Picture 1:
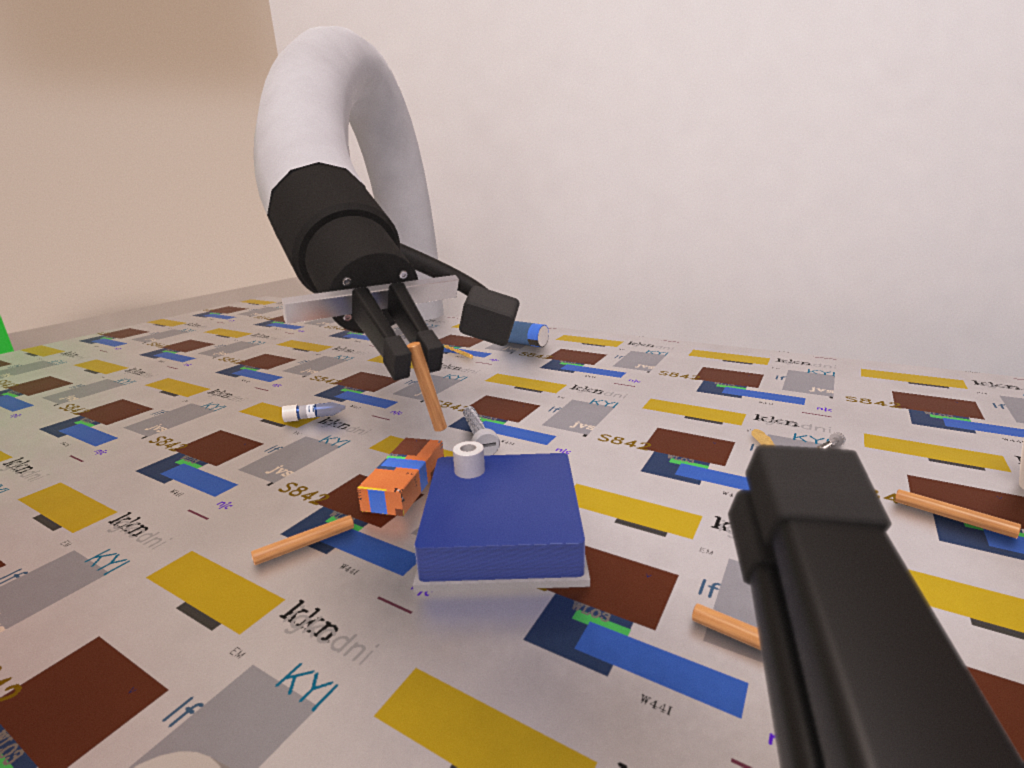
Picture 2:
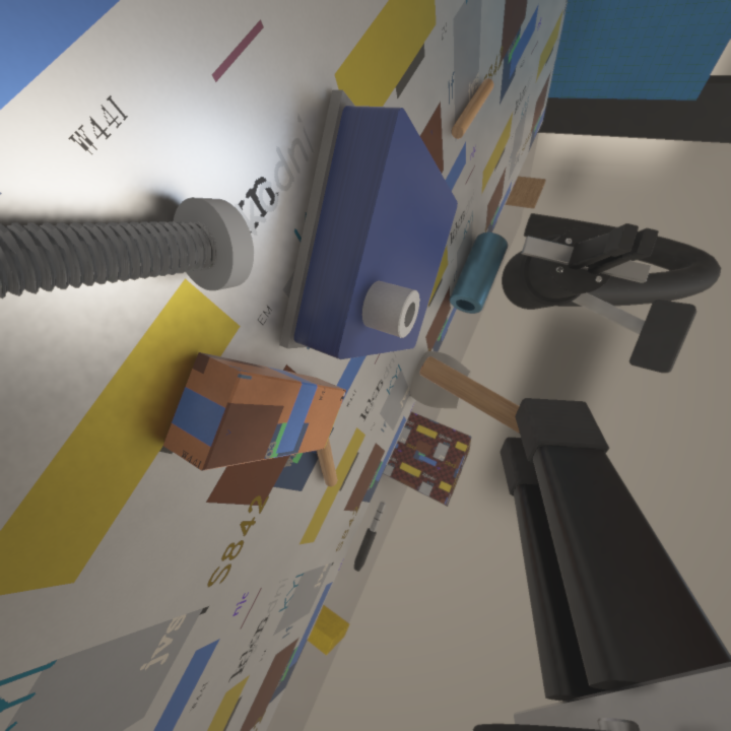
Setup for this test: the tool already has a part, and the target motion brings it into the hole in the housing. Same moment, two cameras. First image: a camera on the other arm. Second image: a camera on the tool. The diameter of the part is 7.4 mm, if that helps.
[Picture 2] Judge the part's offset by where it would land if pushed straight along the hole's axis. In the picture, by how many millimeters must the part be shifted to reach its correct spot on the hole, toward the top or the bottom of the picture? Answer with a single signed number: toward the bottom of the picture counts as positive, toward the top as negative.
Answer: -15.0 mm

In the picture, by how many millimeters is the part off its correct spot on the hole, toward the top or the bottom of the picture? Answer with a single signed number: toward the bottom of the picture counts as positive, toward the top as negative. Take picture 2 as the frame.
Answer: +15.0 mm

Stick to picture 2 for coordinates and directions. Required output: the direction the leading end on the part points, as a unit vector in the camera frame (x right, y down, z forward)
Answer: [-0.81, -0.50, 0.30]

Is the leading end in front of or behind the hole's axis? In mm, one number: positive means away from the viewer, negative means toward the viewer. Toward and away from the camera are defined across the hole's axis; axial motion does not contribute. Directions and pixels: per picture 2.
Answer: -1.2

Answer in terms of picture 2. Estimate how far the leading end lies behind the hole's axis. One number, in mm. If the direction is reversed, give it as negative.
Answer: -1.2

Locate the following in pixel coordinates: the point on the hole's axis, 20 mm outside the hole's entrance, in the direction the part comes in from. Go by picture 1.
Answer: [465, 415]

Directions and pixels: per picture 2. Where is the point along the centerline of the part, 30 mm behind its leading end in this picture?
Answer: [506, 412]

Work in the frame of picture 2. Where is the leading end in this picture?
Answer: [424, 364]

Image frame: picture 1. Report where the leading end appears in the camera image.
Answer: [440, 428]

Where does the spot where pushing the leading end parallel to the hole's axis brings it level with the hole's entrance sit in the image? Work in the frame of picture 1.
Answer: [442, 446]

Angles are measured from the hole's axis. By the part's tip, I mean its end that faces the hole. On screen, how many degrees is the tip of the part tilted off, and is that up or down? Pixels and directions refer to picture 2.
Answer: 11°, up

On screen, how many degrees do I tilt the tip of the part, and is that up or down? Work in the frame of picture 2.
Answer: 11°, down

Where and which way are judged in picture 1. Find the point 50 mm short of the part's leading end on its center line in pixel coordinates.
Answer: [413, 346]

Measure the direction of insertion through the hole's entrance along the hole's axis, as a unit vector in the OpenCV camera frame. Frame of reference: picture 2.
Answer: [-0.86, -0.32, 0.39]

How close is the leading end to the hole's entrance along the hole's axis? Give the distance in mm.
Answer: 11.1 mm

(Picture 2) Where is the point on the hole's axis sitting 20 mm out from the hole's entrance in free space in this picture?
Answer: [465, 330]

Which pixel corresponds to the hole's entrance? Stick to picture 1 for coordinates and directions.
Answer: [468, 447]

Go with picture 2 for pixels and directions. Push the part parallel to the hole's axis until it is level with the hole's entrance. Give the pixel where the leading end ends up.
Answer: [395, 354]

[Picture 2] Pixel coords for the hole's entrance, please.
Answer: [409, 314]
